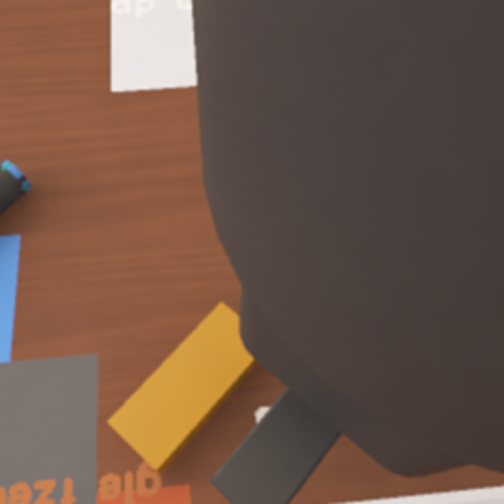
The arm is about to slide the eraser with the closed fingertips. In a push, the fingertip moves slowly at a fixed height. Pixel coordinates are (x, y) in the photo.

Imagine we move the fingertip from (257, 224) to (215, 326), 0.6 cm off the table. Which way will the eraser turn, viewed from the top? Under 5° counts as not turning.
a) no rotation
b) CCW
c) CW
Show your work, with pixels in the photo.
In the photo, it goes mostly down.
The center of mass is at (192, 384).
The push's line passes through the center of mass.
Pushing down, through the center of mass, slides it with almost no turn.
Answer: a
